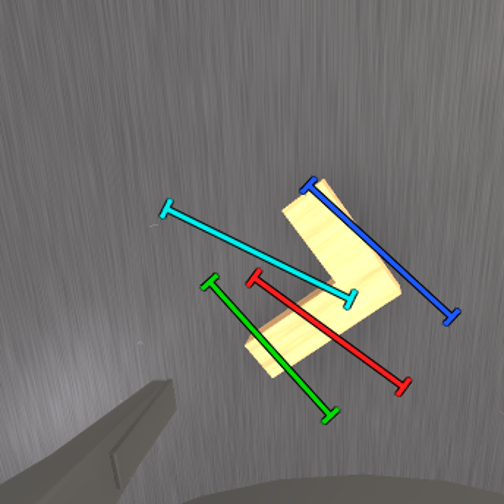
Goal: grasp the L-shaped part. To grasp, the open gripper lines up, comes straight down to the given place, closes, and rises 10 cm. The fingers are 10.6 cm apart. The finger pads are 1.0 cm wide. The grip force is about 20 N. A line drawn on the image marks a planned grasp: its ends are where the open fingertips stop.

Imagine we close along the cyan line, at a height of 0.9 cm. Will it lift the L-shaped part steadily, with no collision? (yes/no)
no
